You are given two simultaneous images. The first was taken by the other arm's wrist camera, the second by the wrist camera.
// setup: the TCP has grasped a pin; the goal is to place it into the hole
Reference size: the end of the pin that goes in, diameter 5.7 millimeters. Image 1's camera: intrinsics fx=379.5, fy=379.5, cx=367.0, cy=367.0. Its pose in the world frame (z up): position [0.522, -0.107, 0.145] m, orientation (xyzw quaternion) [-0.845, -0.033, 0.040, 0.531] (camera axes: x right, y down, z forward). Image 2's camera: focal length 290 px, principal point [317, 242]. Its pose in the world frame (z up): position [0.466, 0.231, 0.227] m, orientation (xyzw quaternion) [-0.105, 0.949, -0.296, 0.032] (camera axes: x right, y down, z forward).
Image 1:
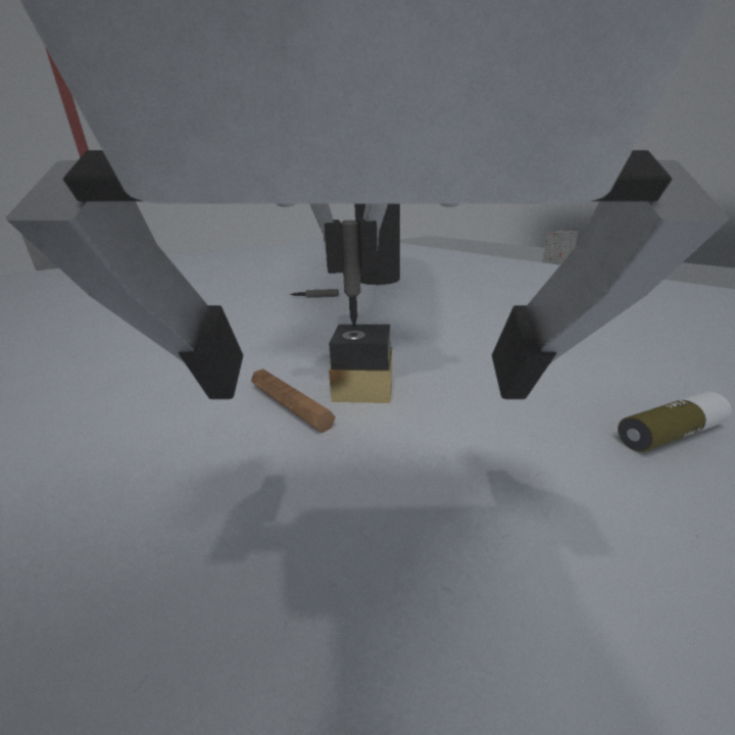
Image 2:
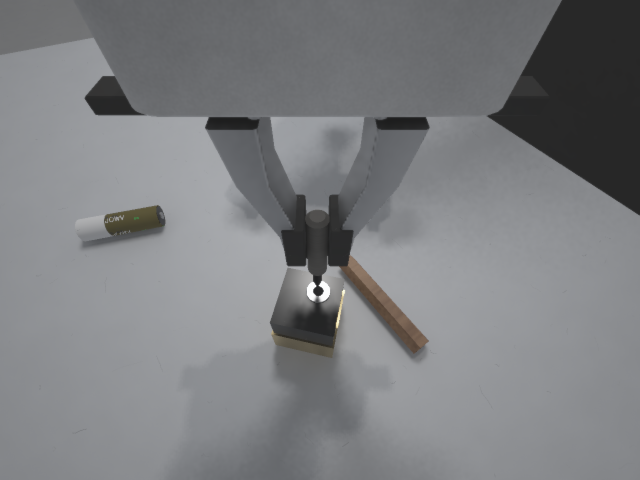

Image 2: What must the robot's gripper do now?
It's lined up and straight, so slide it straight in.
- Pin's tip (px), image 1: [354, 327]
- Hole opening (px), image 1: [353, 334]
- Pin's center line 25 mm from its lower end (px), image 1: [352, 293]
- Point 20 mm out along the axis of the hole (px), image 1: [352, 307]
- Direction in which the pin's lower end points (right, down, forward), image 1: [0.03, 0.90, 0.43]
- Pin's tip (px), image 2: [317, 286]
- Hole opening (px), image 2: [318, 291]
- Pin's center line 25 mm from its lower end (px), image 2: [317, 267]
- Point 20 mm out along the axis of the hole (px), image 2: [318, 277]
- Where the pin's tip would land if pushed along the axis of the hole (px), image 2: [317, 290]
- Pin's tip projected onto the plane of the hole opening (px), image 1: [354, 334]
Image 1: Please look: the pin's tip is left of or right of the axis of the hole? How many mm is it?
0.7 mm right
